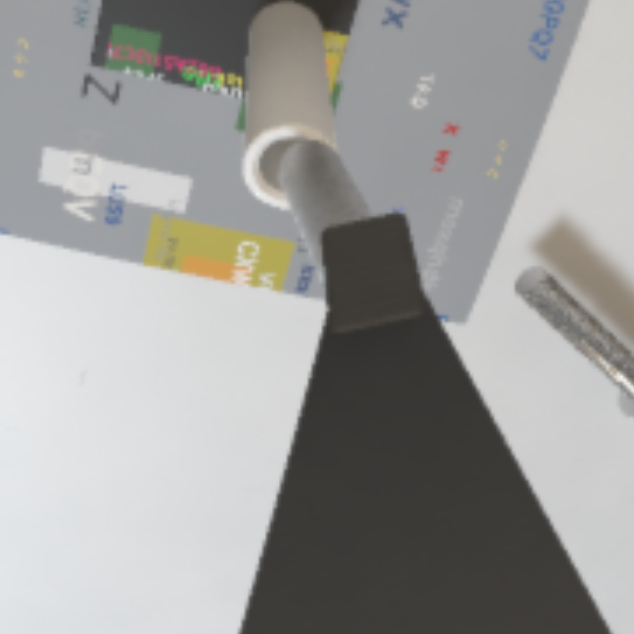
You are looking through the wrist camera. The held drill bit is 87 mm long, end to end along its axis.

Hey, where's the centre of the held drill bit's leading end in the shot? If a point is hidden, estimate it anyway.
(308, 168)

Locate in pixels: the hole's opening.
(291, 168)

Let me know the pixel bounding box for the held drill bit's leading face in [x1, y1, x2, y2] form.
[283, 144, 333, 192]

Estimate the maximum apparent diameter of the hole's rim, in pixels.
64 px

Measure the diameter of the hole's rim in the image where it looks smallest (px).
56 px

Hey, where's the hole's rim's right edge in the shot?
(323, 166)

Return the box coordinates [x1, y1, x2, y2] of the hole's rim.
[259, 140, 323, 195]

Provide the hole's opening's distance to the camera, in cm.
18.2 cm

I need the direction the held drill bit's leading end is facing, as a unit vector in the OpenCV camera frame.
[-0.17, -0.23, 0.96]

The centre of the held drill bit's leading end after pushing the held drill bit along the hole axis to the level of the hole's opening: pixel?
(308, 160)

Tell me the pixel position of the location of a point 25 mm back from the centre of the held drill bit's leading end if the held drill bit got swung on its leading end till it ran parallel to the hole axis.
(314, 248)

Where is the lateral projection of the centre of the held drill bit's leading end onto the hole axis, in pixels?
(291, 176)

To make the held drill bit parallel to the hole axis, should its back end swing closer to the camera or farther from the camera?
farther

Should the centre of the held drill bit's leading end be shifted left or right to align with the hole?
left

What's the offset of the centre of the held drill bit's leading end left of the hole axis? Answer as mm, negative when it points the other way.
-3.0
